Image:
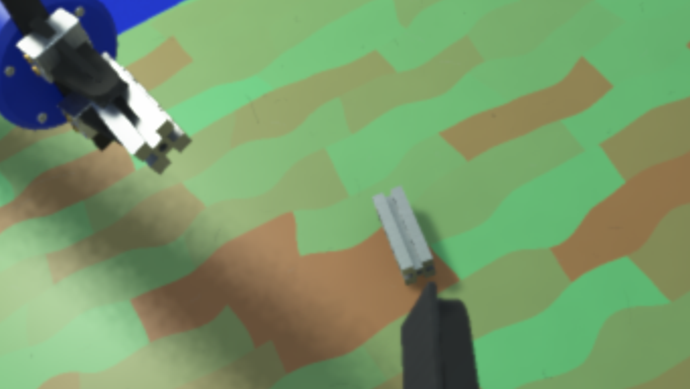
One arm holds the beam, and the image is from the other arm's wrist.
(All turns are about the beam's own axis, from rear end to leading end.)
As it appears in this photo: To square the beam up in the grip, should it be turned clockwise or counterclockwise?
Clockwise

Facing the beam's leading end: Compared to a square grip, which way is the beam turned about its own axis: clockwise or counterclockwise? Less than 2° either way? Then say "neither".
Counterclockwise

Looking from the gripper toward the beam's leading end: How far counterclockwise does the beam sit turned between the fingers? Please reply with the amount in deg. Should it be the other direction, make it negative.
-15
